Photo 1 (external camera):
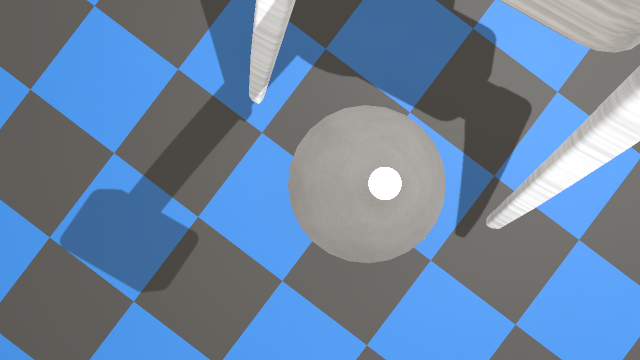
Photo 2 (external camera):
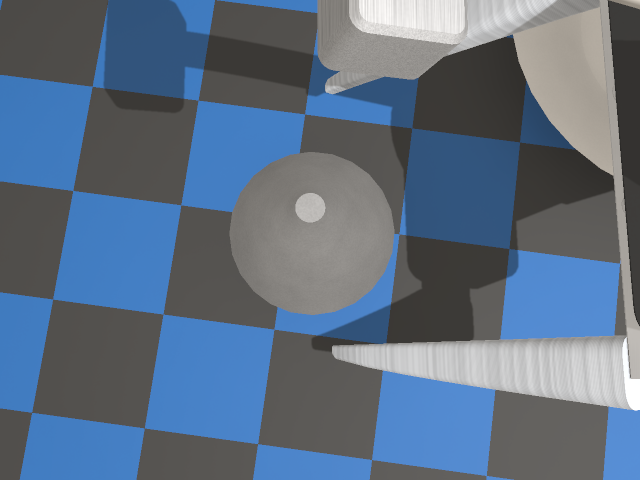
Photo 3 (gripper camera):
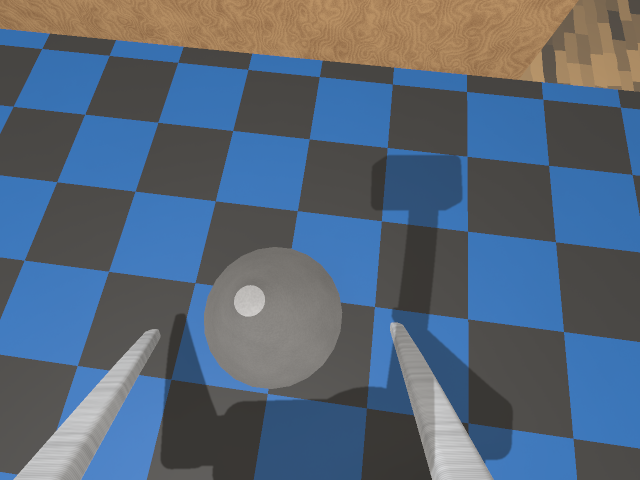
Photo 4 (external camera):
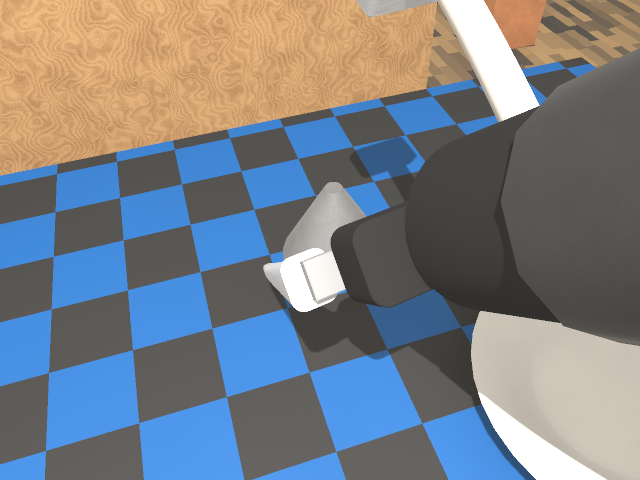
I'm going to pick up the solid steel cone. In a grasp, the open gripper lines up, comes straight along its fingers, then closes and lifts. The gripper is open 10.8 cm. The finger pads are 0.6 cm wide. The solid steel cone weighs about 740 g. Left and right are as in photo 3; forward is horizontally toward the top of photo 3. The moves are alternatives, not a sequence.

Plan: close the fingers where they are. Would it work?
No

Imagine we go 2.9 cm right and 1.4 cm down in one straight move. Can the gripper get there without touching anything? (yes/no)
no
